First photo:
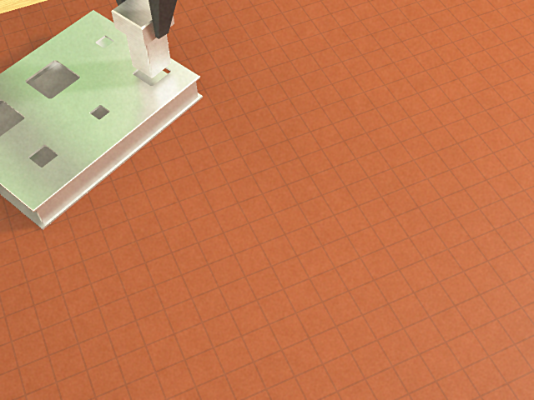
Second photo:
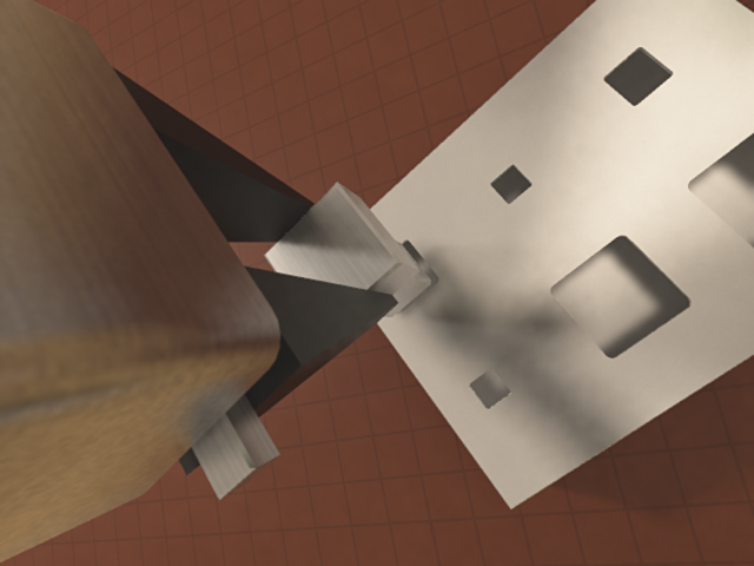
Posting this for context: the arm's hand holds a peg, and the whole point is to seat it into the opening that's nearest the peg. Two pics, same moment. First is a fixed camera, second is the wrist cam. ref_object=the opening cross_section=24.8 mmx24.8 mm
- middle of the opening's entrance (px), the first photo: (151,72)
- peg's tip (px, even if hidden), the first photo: (151,65)
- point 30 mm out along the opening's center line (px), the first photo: (146,46)
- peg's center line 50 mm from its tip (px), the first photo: (143,20)
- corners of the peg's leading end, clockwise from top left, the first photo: (134,66), (151,52), (169,63), (152,77)
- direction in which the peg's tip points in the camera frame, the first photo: [0.00, 0.57, 0.82]
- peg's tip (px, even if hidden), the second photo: (395,279)
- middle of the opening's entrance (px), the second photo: (402,276)
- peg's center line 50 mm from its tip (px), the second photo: (345,264)
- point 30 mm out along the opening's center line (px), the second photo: (379,269)
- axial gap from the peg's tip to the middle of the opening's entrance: 6.3 mm
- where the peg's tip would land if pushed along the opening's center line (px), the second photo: (400,281)
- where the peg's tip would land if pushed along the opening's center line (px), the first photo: (153,70)
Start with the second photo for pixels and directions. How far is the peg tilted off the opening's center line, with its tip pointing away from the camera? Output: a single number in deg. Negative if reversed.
-1
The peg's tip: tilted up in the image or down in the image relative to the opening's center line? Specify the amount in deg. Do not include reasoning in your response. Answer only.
down, 1°
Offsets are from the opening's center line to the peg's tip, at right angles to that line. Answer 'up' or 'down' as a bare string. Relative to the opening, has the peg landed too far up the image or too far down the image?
down
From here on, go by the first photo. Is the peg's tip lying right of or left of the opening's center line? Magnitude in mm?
right, 1.3 mm
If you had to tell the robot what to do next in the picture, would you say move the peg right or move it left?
I'd say move it left.
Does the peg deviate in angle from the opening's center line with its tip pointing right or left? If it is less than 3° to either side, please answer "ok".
ok
